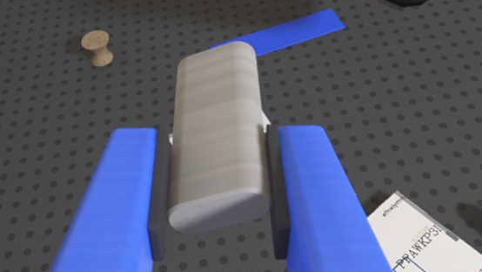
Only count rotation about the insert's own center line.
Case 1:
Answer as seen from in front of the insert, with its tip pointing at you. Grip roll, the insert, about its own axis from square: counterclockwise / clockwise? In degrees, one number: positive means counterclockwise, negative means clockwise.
-20
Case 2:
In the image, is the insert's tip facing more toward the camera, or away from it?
away
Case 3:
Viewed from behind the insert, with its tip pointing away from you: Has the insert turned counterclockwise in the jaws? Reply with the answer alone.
yes
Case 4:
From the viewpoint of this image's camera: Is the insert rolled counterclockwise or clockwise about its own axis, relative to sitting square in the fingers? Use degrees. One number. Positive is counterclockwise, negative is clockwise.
20
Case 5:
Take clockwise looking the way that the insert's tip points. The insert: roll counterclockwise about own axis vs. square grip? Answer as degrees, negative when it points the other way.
20
